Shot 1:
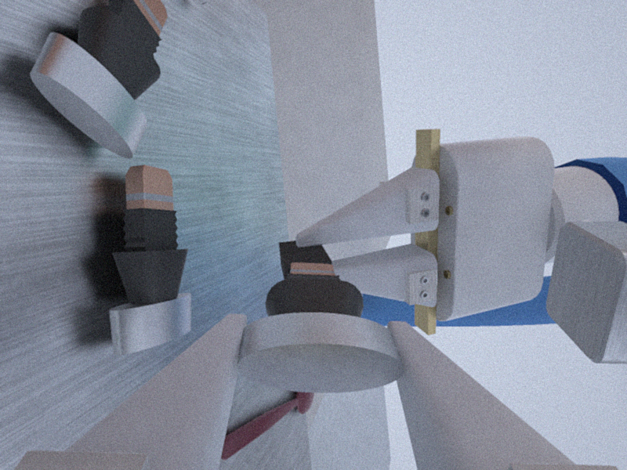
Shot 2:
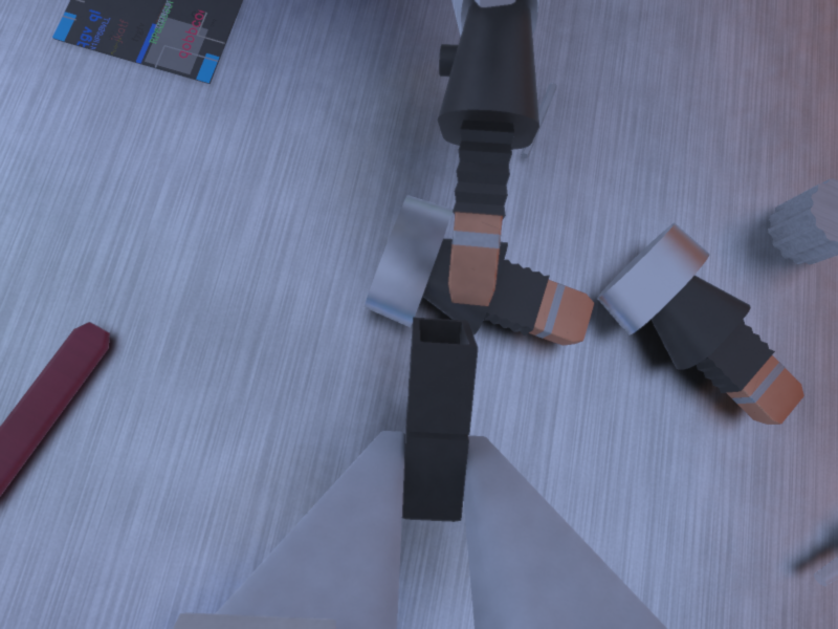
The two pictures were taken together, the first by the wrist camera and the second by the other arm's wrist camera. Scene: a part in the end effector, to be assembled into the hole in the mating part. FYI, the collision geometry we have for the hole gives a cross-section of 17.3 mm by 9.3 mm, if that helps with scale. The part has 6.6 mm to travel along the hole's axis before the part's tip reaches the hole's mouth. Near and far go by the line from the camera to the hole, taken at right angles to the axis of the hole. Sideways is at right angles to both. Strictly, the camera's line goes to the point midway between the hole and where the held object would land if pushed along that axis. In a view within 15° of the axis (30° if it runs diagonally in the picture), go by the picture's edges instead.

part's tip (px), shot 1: (311, 271)
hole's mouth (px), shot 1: (309, 277)
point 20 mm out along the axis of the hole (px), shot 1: (317, 296)
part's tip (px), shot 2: (470, 301)
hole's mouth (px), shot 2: (442, 331)
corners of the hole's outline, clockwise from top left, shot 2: (419, 319), (461, 321), (469, 344), (420, 341)
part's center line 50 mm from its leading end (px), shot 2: (497, 36)
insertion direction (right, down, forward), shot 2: [-0.07, 0.97, 0.23]
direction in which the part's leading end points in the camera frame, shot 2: [-0.09, 0.99, 0.13]
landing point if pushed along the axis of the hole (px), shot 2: (467, 332)
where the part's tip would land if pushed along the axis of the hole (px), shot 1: (308, 265)

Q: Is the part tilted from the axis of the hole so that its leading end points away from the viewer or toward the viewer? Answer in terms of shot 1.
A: away

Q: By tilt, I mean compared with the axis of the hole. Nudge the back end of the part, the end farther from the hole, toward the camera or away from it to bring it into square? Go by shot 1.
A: Away from it

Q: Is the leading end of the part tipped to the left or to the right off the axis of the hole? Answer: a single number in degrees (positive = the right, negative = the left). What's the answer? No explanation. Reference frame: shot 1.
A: +5.6

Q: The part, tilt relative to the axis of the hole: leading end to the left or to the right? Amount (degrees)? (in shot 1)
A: right, 5.6°

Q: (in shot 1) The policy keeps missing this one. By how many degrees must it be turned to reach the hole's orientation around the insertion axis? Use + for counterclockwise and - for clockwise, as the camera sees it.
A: 7.5°

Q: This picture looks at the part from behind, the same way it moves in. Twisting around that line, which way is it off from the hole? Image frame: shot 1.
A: Clockwise.

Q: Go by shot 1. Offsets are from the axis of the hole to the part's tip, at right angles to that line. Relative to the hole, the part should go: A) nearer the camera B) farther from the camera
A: B

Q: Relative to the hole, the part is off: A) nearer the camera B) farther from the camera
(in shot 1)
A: A

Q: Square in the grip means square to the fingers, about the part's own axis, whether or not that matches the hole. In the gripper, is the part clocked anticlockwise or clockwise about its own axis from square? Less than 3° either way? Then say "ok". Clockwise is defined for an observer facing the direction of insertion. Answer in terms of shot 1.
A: ok

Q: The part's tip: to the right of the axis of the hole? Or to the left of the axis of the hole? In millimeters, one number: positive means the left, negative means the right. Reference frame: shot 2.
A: -5

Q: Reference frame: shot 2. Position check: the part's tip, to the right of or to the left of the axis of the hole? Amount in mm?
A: right, 5 mm
